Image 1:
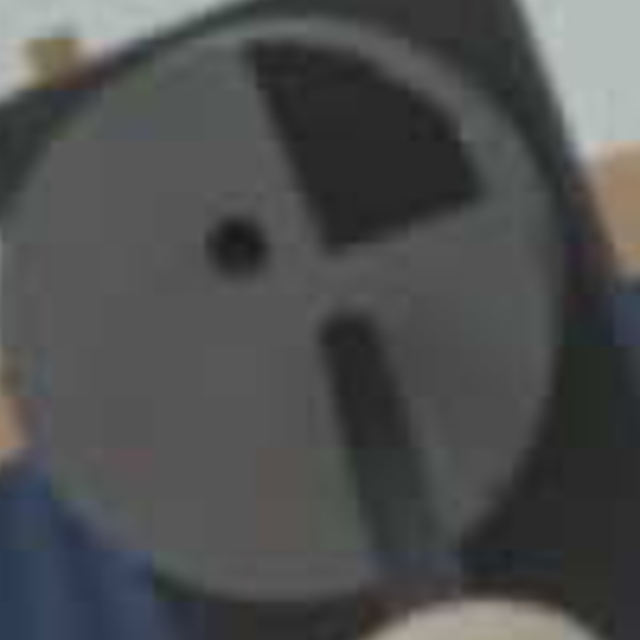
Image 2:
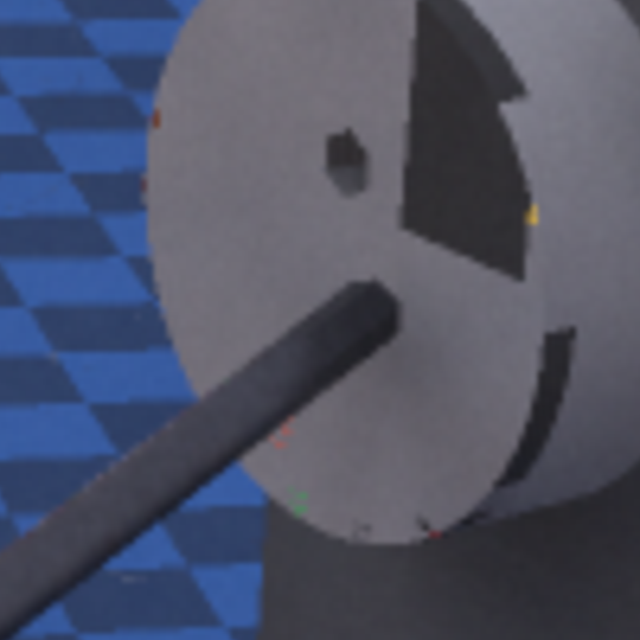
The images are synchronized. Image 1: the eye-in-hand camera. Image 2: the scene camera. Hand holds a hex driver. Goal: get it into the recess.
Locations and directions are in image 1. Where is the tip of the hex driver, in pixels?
(346, 335)
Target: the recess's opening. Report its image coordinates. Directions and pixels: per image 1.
(238, 249)
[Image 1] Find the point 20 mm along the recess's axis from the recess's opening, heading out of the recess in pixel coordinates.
(187, 308)
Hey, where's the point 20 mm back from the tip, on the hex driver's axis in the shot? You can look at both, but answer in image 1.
(380, 449)
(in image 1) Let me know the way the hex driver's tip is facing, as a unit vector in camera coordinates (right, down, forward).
[-0.30, -0.48, 0.82]
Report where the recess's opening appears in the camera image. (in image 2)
(346, 163)
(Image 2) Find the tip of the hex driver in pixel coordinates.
(378, 305)
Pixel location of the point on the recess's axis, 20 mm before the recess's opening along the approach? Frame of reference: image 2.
(155, 204)
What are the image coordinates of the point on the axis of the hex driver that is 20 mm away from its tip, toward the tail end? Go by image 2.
(223, 426)
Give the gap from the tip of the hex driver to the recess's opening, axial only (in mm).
1.0
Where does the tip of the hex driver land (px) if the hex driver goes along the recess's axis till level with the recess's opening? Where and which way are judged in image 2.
(388, 302)
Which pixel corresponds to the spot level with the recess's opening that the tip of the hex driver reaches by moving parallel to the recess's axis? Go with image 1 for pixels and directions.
(348, 332)
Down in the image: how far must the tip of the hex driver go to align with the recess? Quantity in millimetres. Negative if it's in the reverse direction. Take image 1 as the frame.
-7.5
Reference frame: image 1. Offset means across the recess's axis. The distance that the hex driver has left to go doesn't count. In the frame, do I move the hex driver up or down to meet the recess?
up
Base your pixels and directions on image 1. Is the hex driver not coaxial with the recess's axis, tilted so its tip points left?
Yes
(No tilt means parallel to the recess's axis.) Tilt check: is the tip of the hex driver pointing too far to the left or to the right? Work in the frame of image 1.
left
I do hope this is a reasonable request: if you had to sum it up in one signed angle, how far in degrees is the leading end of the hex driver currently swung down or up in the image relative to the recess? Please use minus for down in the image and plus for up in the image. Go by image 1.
+11.4°
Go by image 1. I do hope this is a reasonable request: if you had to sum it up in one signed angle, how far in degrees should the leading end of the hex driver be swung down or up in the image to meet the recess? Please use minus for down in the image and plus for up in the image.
-11.4°
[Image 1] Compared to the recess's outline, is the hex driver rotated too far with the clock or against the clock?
with
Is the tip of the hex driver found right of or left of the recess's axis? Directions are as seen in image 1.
Right
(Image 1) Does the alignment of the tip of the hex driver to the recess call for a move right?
No
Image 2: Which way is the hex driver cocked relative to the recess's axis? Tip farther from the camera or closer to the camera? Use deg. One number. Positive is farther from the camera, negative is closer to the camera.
+2.6
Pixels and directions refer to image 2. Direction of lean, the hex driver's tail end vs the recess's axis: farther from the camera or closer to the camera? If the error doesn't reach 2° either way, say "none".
Closer
